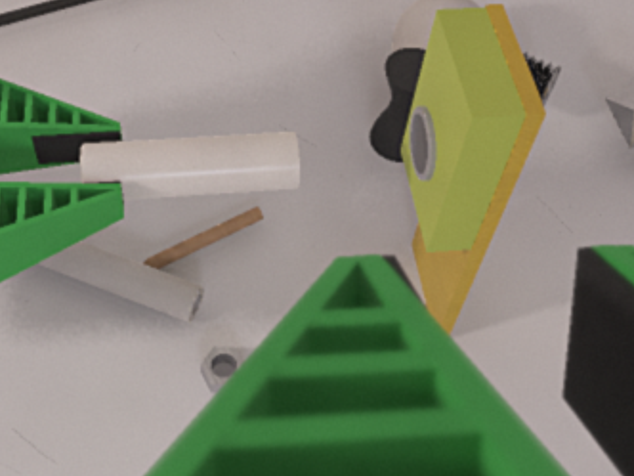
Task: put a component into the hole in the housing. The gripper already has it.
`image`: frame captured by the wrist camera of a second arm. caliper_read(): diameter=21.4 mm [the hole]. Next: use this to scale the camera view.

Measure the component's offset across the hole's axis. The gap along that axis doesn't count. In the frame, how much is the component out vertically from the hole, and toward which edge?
3.0 mm, toward the bottom edge
